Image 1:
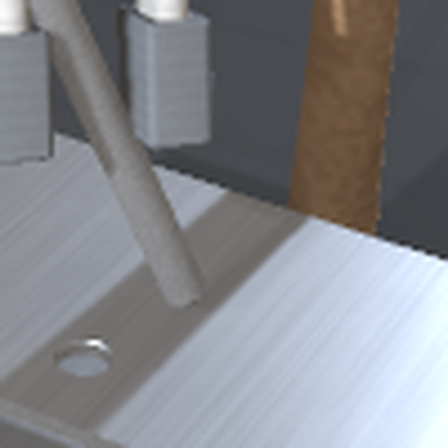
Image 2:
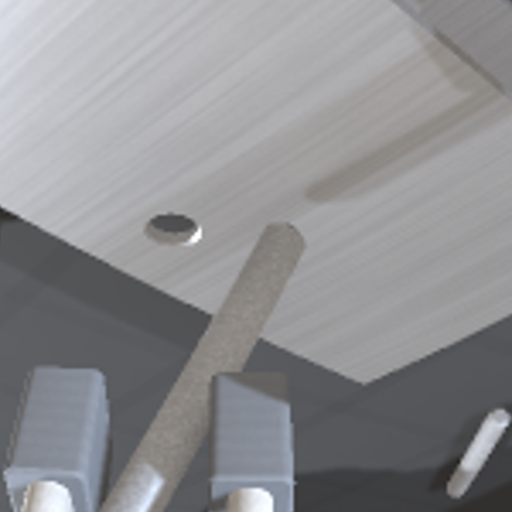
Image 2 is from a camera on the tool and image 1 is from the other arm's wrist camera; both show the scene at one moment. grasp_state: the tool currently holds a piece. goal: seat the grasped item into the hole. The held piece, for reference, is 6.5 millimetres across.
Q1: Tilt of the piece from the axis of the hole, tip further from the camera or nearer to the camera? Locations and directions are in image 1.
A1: further
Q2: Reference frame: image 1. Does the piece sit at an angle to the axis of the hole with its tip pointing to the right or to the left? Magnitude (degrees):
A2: 24° right
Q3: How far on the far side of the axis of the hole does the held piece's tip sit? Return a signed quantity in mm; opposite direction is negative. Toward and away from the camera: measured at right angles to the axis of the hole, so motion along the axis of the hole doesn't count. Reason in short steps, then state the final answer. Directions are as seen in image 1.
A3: Image 1: tip at (188, 296), hole at (84, 357)
Image 2: tip at (287, 233), hole at (172, 230)
Let g be the gap along the axis, d the offset away from image 1's camera, and s the offset to the right in image 1
s ≈ 14.5 mm
In image 1 it looks 9.4 mm out along the axis: 0.81 g + 0.59 d - 0.02 s = 9.4
In image 2 it looks -0.5 mm out along the axis: 0.81 g - 0.57 d + 0.13 s = -0.5
Solving: g = 4.4 mm, d = 10.4 mm
Final answer: 10.4
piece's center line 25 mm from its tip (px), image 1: (128, 167)
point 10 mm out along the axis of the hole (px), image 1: (87, 299)
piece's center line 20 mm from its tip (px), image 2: (228, 340)
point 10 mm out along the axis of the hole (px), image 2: (169, 286)
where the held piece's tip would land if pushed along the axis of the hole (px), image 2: (286, 209)
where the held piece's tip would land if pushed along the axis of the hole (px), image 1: (186, 321)
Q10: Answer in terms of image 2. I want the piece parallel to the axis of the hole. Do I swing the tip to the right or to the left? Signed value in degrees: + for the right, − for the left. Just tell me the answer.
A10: -24
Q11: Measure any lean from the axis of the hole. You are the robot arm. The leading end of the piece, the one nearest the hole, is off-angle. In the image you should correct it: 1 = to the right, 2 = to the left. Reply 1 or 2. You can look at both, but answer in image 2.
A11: 2
